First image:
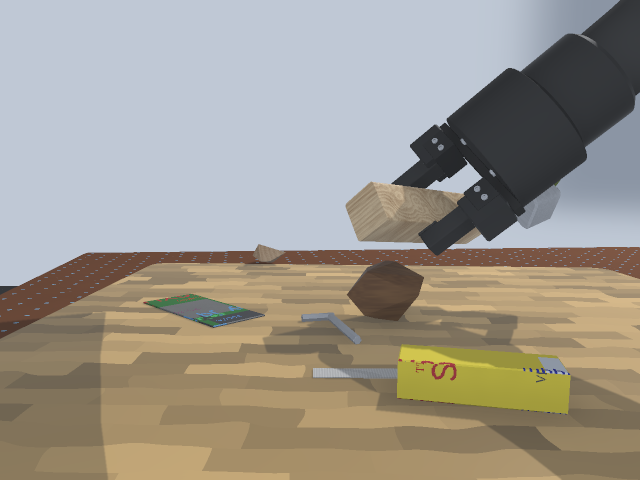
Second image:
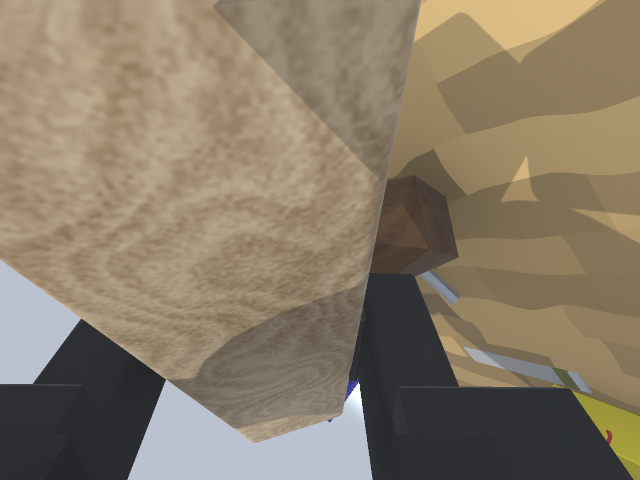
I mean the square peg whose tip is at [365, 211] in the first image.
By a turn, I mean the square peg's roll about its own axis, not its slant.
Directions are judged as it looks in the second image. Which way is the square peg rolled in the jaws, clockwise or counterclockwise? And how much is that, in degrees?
counterclockwise, 16°
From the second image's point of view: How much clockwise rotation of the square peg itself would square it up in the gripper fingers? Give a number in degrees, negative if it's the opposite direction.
+16
